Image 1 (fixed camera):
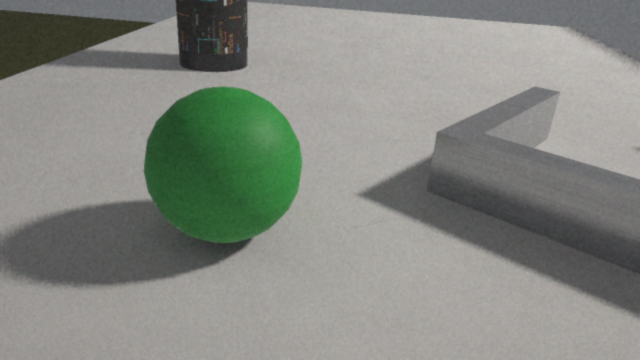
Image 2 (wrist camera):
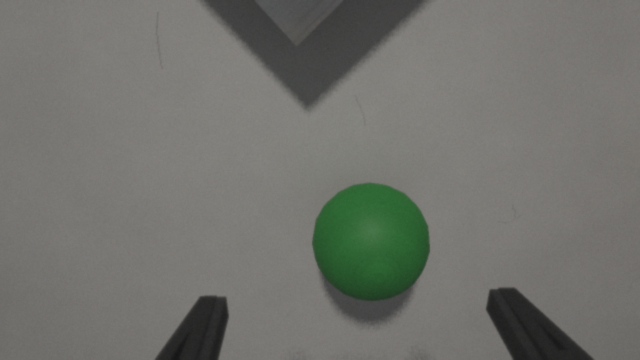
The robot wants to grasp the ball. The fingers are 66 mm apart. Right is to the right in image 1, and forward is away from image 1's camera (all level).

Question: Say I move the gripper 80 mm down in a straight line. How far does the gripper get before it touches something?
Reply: All the way
